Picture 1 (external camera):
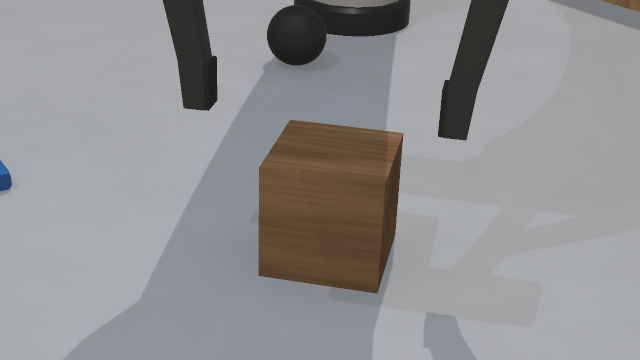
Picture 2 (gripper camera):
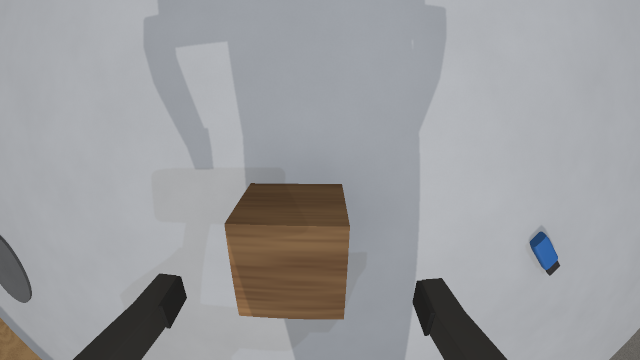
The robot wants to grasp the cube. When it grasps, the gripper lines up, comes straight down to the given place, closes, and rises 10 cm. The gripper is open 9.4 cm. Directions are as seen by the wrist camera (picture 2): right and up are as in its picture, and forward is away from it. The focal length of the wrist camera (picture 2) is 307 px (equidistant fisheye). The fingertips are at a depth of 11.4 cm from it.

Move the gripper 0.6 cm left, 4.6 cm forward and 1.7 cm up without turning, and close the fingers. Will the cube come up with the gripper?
Yes.

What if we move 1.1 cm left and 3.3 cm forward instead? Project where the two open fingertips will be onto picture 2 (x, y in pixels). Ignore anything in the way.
(191, 265) and (373, 269)

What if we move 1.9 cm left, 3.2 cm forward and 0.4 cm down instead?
(177, 270) and (357, 277)
